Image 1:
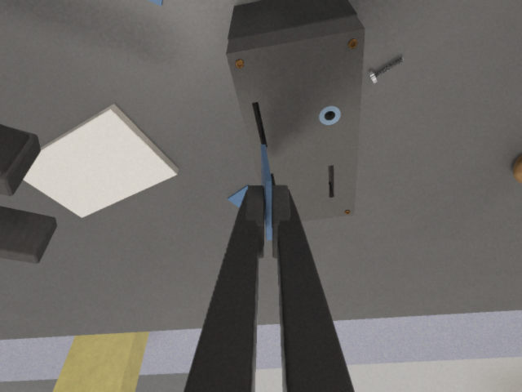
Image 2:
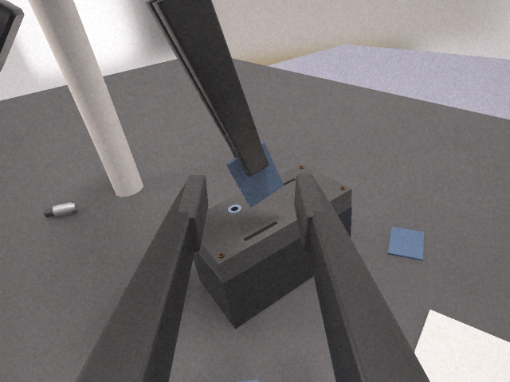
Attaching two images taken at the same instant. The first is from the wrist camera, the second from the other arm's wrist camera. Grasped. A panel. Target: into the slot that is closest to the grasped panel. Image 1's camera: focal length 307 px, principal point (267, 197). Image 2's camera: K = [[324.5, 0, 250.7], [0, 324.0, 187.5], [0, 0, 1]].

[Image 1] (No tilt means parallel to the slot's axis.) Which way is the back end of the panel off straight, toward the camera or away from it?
Toward the camera, by 15.7°.
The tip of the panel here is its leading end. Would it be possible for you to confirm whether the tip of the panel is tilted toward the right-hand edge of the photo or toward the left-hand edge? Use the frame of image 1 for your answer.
It is tilted toward the left-hand edge.
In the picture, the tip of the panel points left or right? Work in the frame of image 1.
left
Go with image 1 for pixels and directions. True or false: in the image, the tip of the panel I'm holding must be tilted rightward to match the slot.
True
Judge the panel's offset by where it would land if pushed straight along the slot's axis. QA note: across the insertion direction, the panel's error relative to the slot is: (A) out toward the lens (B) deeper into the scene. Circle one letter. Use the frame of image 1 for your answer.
B
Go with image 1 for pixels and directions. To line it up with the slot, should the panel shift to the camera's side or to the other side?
the camera's side
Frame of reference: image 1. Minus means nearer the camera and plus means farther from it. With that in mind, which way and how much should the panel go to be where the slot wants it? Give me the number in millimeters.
-9 mm
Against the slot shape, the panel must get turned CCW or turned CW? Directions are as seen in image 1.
CCW
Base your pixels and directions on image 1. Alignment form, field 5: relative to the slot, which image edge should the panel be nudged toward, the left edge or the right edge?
Left edge
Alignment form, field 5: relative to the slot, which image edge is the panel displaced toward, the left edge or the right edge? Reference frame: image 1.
Right edge
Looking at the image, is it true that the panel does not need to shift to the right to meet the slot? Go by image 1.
Yes
